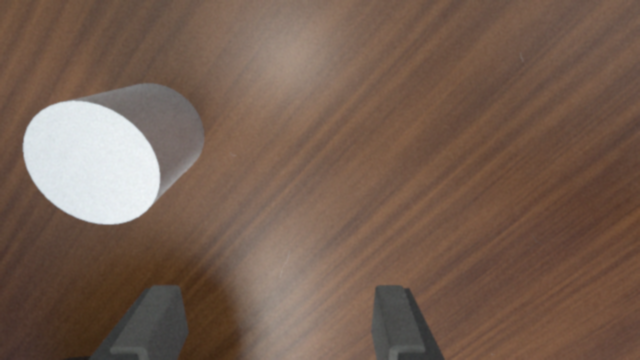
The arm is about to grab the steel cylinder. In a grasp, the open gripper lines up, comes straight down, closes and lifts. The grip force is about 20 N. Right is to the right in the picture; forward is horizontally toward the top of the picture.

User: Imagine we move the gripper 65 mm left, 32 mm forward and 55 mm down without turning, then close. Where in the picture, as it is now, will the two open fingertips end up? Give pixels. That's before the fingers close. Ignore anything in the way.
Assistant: (61, 149) and (198, 149)

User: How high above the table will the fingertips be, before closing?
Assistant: 24 mm

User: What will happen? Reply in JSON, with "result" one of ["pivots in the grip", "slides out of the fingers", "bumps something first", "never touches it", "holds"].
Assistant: {"result": "holds"}
